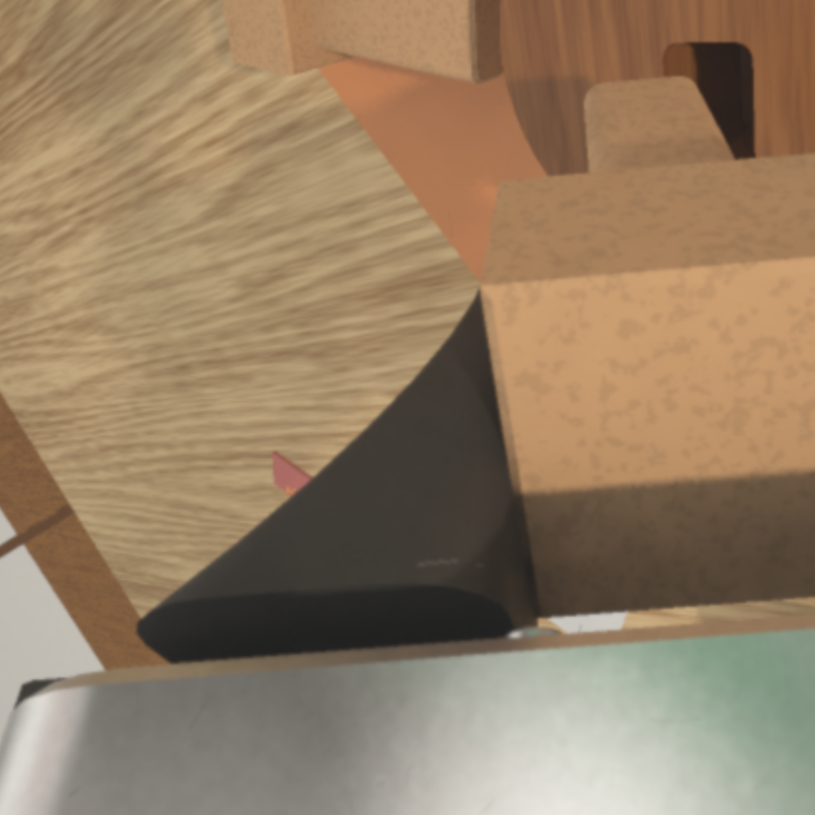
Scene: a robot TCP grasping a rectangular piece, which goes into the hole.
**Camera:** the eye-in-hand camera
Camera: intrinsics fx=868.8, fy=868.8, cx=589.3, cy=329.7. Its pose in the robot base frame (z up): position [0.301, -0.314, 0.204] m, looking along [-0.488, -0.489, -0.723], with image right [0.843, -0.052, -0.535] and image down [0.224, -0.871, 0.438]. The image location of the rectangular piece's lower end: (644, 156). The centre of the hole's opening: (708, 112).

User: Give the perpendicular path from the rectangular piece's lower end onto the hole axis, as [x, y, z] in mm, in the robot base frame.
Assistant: [-1.9, -0.3, 0.0]

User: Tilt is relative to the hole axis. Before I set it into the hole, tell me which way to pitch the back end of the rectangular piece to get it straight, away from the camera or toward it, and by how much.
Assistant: Away from the camera by 29°

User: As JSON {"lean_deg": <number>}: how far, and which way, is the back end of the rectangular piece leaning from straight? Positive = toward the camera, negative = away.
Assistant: {"lean_deg": 29}

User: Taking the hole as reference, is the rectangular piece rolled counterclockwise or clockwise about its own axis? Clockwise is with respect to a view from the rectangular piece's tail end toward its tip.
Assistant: Clockwise

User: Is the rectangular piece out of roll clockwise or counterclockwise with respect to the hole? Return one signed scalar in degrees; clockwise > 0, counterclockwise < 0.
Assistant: 2

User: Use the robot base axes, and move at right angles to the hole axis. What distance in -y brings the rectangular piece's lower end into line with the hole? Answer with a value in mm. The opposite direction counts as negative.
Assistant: 0.3

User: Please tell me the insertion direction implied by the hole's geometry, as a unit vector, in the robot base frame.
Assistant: [0.00, 0.00, -1.00]

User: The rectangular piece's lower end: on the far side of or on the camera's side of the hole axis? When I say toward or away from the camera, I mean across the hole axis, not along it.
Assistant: Camera's side
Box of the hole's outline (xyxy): [661, 41, 756, 182]
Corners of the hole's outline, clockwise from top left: (661, 42), (752, 41), (756, 182), (670, 175)
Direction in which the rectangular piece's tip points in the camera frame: [-0.03, -0.49, 0.87]
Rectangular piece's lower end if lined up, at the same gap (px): (635, 156)
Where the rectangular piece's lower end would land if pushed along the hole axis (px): (717, 112)
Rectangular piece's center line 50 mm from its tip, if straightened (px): (470, 260)
